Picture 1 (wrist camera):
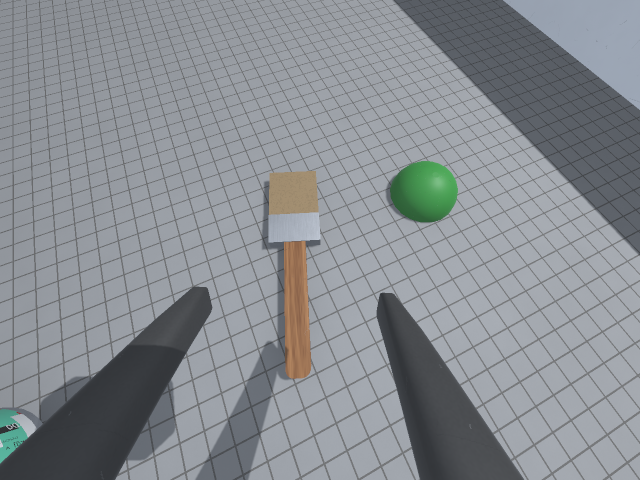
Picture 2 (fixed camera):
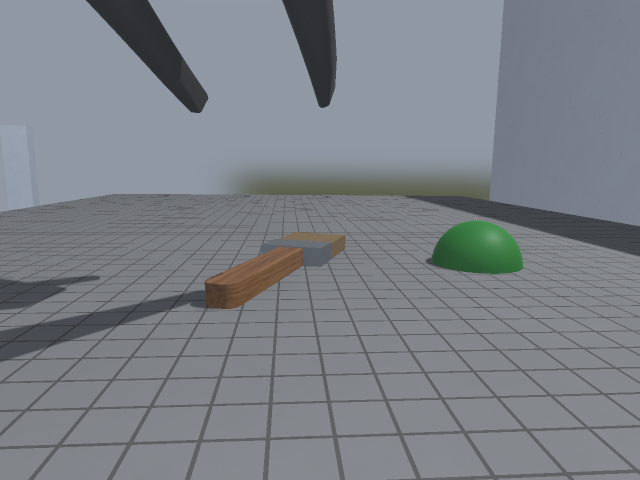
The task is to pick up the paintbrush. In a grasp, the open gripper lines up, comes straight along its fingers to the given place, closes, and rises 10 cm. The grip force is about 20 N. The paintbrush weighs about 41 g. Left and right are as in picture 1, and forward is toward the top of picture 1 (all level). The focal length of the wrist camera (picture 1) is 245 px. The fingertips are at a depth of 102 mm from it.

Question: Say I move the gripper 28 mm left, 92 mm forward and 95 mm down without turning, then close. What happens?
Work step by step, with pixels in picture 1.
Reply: Open fingertips: (237, 211) and (314, 213)
Their height above the table: 5 mm
Way in: a finger hits the paintbrush at (314, 228).
Answer: A finger hits the paintbrush on the way in.
